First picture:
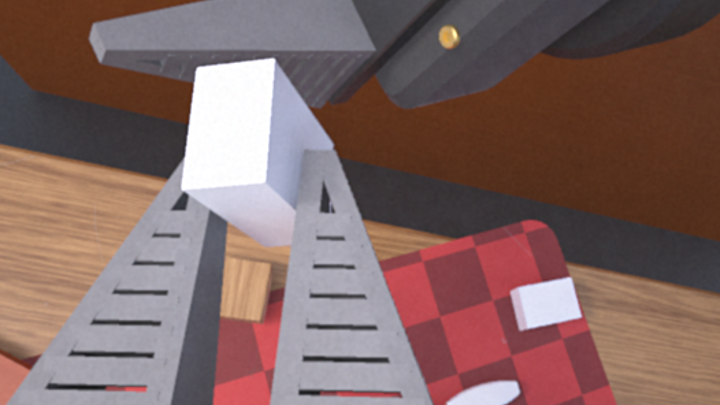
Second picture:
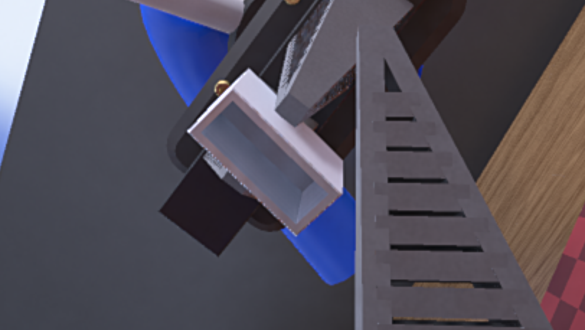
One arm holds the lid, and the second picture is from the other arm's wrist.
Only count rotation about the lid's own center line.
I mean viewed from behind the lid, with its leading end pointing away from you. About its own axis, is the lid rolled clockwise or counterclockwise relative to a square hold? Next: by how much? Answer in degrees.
7.9° counterclockwise
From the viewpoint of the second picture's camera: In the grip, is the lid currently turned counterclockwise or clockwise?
clockwise
